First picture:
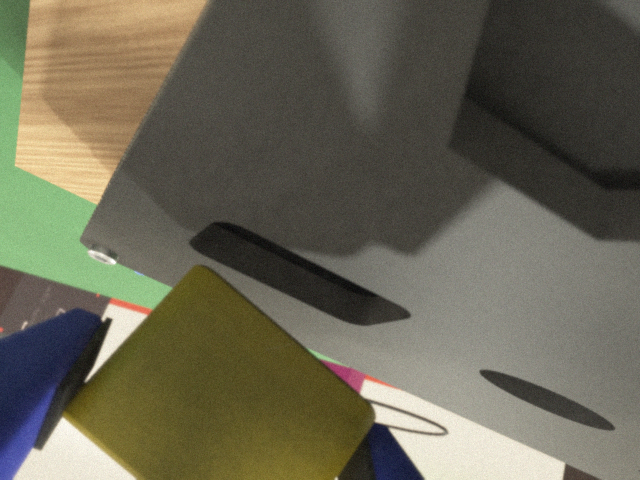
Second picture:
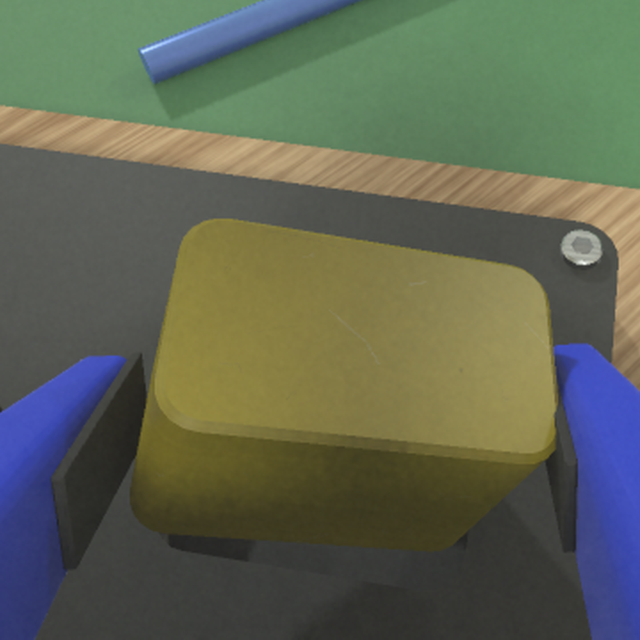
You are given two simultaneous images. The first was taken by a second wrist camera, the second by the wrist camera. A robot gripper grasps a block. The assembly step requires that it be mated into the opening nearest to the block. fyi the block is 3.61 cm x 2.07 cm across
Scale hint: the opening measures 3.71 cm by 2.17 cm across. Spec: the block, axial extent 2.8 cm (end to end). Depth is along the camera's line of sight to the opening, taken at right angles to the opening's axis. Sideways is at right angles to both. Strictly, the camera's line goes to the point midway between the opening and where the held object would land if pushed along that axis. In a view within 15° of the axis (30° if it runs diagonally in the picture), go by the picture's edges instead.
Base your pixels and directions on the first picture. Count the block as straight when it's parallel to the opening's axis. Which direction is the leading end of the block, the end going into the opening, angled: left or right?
right

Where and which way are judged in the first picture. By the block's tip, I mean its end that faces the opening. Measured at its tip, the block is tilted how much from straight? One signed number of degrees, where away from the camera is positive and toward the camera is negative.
+4°

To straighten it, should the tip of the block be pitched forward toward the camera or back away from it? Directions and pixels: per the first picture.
The tip should be pitched forward toward the camera.

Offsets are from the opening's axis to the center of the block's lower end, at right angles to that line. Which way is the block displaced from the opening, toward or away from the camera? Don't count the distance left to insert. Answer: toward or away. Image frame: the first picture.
toward

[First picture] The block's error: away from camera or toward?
Toward the camera.
